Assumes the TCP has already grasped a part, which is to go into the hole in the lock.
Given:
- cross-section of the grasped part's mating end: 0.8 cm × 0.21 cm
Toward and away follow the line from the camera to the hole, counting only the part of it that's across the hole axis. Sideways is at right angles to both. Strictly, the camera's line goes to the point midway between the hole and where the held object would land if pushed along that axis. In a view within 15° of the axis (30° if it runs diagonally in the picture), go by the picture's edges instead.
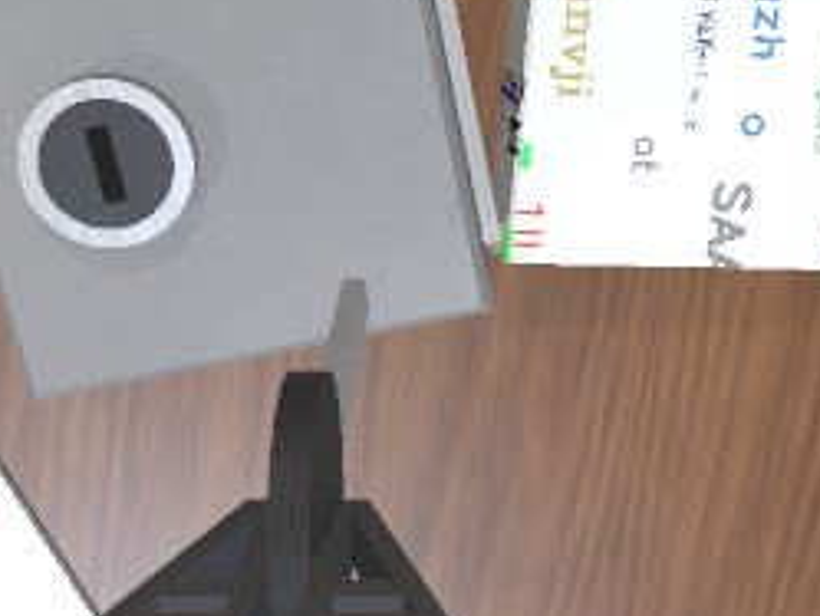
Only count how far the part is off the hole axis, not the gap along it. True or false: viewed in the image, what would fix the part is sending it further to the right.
False

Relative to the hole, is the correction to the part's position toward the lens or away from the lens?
Toward the lens

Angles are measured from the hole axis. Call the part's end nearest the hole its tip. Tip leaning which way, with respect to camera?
Toward the camera.

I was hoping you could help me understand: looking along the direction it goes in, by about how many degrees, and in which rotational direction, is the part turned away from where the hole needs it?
10° clockwise

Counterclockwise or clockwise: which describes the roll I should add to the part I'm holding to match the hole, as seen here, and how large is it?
Counterclockwise, 10°.

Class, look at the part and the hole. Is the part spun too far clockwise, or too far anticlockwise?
clockwise

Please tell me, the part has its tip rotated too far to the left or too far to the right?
Too far to the right.

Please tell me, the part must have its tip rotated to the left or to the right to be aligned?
To the left.

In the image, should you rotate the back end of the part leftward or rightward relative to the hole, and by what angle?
Rightward, 2°
